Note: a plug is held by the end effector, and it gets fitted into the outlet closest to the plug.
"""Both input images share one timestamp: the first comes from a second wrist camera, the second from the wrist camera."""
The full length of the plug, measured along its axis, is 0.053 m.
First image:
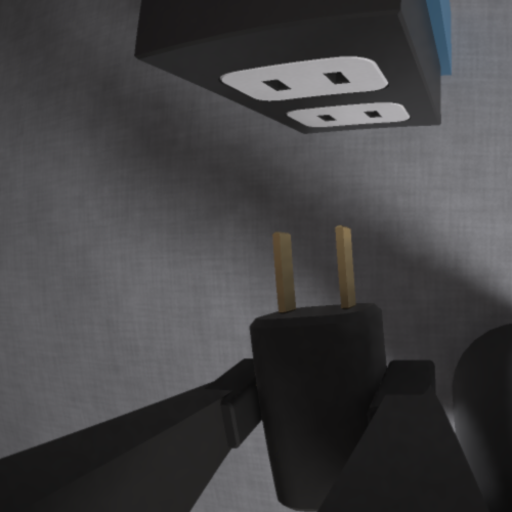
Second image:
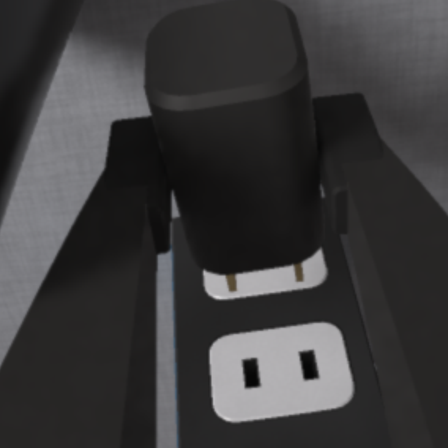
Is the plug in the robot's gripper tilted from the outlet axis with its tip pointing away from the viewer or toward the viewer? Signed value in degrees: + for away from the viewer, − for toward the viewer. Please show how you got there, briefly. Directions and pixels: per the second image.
Tip at (265, 275)
50 mm back along its center line: (224, 57)
If it were straight, that would be at (237, 40)
The difference has a component of 13.3 px toward the viewer
At about 3.16 px/mm, that's 13.3 / 3.16 = 4.2 mm
Its rear end leans asin(4.2 / 50) = 5° that way, so its tip points away from the viewer
So: 5
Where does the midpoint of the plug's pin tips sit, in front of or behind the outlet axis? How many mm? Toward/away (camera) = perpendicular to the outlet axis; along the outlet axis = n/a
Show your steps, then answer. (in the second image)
The second image: tip at (265, 275), outlet at (280, 369)
The first image: tip at (311, 229), outlet at (306, 81)
Let g be the gap along the axis, d the offset away from the second image's camera, and s the offset to the right in the second image
s ≈ -1.0 mm
In the second image it looks 18.0 mm out along the axis: 0.61 g + 0.79 d = 18.0
In the first image it looks 28.3 mm out along the axis: 0.96 g + 0.27 d + 0.08 s = 28.3
Solving: g = 29.6 mm, d = -0.1 mm
So: In front, 0.1 mm
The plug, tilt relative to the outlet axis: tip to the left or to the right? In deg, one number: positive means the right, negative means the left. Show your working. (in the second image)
Tip at (265, 275)
50 mm back along its center line: (224, 57)
If it were straight, that would be at (237, 40)
The difference has a component of 15.1 px to the left
At about 6.7 px/mm, that's 15.1 / 6.7 = 2.3 mm
Its rear end leans asin(2.3 / 50) = 3° that way, so its tip points to the right
So: 3
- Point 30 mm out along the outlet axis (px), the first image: (307, 232)
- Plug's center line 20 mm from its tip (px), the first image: (319, 332)
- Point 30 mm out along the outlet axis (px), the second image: (270, 273)
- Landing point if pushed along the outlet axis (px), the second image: (275, 369)
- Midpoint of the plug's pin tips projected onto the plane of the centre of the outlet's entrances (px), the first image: (311, 81)
